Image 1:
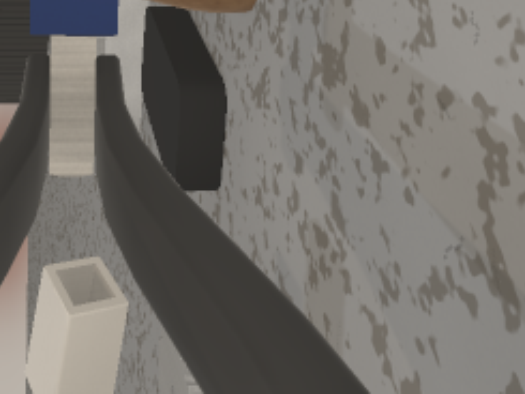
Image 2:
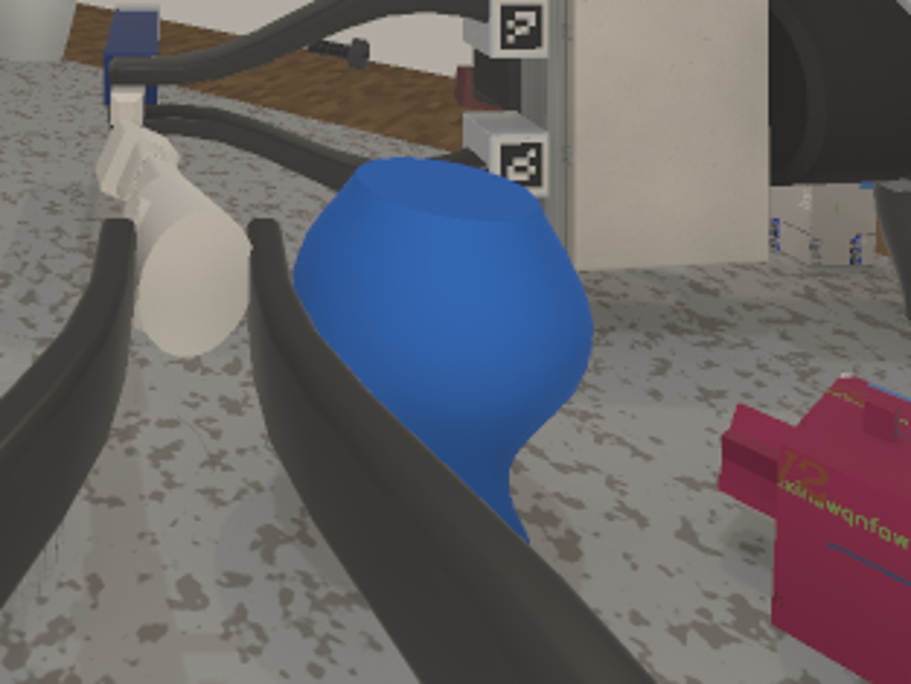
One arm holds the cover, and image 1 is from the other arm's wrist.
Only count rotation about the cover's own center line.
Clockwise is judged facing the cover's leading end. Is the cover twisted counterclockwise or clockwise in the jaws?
Counterclockwise
